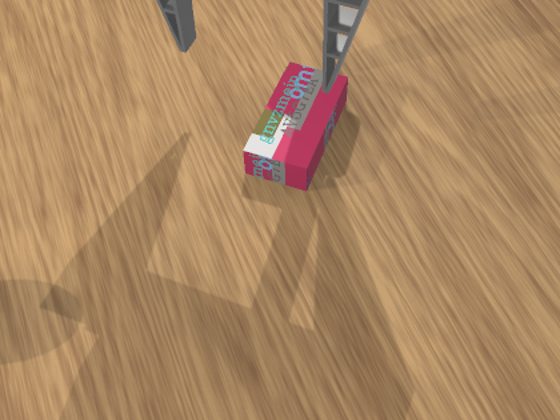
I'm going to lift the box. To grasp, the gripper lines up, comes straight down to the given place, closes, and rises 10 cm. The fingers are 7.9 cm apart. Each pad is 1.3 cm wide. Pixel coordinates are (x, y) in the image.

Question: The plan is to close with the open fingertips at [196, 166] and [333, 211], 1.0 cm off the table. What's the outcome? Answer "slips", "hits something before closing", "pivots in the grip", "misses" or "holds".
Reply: misses
